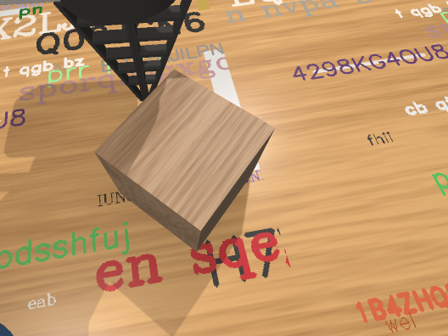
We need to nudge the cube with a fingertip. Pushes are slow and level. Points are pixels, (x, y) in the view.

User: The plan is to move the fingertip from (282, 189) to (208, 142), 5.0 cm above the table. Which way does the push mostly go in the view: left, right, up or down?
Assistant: left

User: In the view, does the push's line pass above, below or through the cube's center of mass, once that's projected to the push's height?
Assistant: Above it

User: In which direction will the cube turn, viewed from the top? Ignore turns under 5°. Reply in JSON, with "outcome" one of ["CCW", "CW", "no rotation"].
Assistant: {"outcome": "CCW"}
